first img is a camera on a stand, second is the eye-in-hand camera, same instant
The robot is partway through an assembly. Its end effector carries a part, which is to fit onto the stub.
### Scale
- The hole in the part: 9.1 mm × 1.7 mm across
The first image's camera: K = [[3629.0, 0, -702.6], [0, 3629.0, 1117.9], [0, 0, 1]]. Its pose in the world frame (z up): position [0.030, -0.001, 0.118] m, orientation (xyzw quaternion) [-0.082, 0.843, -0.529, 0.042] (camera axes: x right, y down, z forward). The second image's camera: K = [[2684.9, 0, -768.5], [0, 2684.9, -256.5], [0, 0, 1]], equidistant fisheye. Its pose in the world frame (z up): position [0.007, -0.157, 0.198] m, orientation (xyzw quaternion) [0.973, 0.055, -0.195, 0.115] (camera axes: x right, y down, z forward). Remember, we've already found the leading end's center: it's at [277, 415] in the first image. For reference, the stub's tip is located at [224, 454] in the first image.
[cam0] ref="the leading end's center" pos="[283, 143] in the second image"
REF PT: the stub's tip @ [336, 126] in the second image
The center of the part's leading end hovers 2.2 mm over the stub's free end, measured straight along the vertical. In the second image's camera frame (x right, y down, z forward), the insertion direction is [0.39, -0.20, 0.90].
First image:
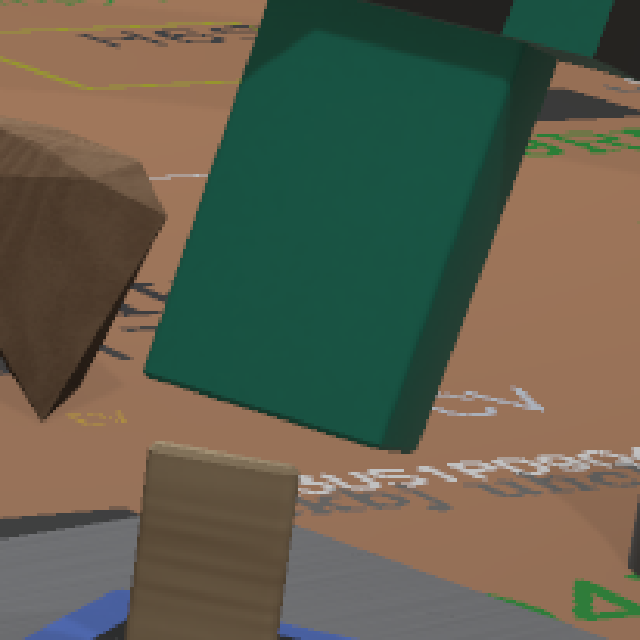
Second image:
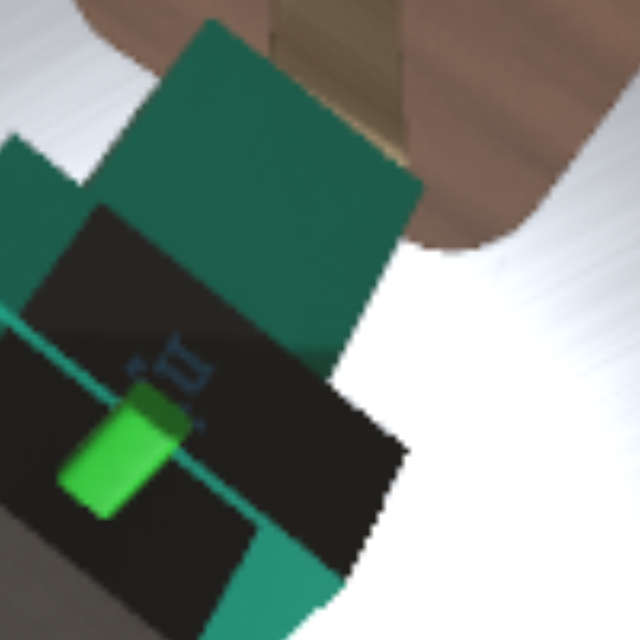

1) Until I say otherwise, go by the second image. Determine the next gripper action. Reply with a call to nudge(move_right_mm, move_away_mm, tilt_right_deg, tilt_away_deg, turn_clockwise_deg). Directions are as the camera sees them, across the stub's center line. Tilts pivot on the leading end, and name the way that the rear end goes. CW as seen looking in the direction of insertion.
nudge(2.7, -0.2, 14, -8, -2)

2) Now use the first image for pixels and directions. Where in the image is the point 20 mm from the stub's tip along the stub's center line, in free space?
[272, 85]

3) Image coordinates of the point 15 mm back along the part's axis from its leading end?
[372, 144]

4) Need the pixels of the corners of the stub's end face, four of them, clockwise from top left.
[146, 444], [156, 438], [303, 464], [293, 470]

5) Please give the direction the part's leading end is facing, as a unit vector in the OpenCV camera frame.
[-0.26, 0.92, 0.30]

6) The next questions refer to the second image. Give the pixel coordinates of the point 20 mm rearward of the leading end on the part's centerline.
[161, 344]

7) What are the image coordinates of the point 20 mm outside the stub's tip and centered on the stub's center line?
[330, 277]

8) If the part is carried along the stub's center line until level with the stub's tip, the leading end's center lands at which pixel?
[284, 129]

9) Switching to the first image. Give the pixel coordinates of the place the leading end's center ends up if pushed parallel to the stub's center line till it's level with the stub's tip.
[272, 454]

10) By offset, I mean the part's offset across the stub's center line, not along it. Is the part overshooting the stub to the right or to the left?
right

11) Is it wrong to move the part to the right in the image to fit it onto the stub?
Yes
